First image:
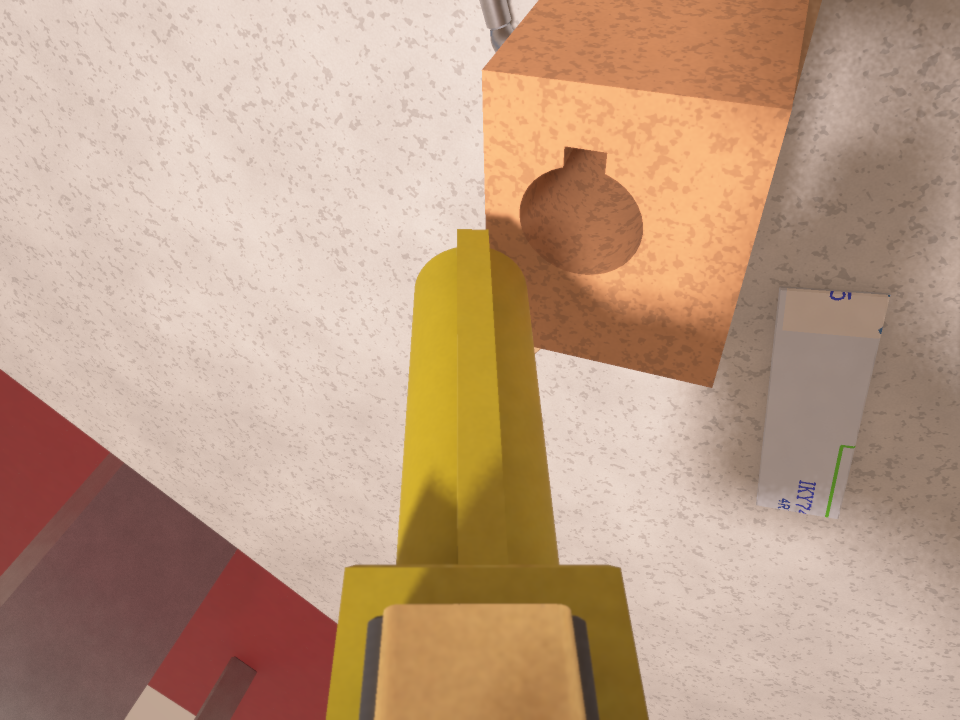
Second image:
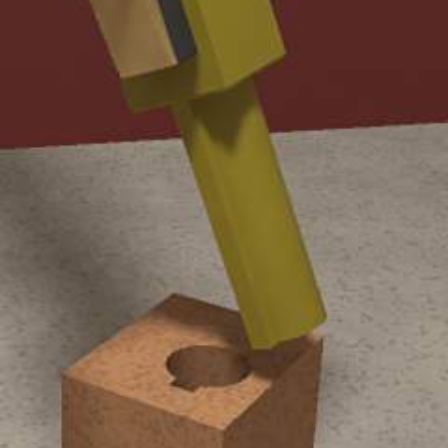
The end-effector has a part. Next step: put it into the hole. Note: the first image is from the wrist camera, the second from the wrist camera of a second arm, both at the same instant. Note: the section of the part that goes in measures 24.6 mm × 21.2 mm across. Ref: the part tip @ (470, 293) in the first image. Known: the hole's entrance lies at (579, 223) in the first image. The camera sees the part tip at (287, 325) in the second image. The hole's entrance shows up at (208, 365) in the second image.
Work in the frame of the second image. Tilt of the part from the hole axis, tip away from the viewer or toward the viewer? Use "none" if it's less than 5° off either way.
Toward
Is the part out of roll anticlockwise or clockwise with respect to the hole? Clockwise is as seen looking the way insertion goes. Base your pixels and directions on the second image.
Clockwise
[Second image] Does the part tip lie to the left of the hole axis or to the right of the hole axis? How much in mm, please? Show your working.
Tip at (287, 325), hole at (208, 365)
Gap along the axis ≈ 12.5 mm
Pushed straight in, it lands at (284, 366)
Its miss has a component of 75.7 px to the right
Scale that way ≈ 3.78 px/mm
Offset = 75.7 / 3.78 = 20.0 mm
Answer: Right, 20.0 mm
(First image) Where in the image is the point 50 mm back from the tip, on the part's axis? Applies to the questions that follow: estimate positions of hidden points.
(476, 510)
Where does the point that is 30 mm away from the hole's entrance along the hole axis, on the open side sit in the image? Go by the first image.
(530, 329)
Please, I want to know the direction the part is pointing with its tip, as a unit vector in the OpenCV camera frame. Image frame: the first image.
[-0.01, -0.67, 0.74]
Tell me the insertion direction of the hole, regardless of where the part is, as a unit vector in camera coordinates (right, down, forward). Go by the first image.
[0.35, -0.67, 0.65]
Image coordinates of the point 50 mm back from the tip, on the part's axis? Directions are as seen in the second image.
(229, 149)
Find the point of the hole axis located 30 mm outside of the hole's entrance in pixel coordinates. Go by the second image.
(213, 265)
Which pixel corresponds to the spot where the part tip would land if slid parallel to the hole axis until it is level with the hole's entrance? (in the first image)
(492, 254)
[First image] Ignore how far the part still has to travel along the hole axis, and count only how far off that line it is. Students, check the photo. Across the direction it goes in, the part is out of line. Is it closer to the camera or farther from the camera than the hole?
Farther
